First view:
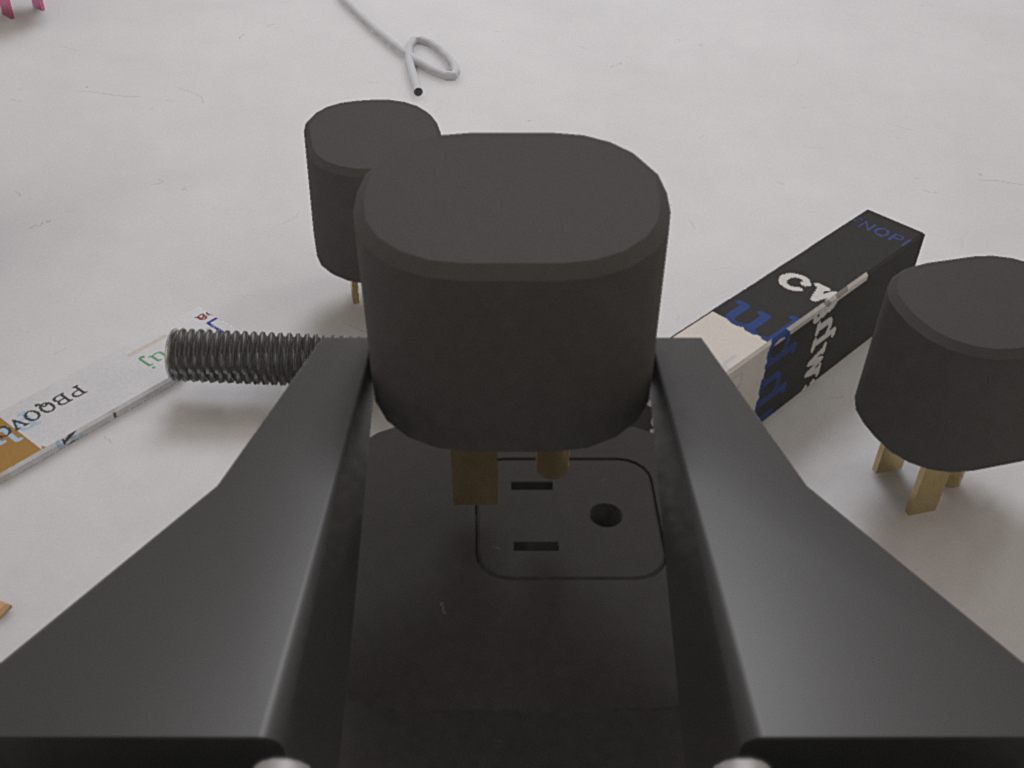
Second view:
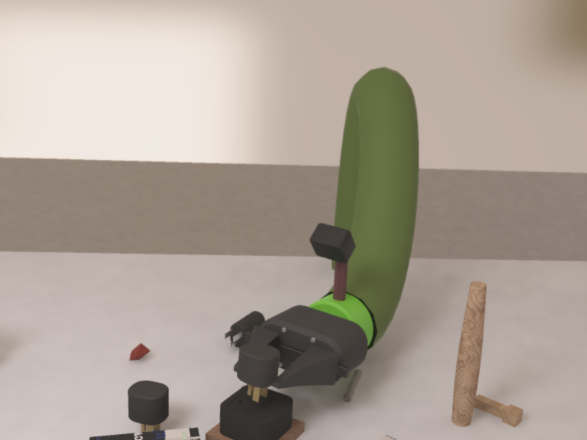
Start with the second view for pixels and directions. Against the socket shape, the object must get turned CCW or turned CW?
CCW

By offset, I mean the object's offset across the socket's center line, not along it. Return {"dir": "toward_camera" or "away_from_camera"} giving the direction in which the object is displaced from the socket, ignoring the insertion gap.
{"dir": "toward_camera"}

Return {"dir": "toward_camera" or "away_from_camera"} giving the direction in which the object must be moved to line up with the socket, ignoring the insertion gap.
{"dir": "away_from_camera"}

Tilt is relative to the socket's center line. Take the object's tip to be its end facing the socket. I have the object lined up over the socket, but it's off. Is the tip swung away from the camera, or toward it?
Toward the camera.

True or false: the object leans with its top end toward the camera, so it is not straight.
False

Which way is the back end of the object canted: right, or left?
It's canted right.

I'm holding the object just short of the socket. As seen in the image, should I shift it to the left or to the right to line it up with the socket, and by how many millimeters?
To the left, 8 mm

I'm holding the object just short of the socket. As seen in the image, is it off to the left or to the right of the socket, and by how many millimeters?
To the right, 8 mm
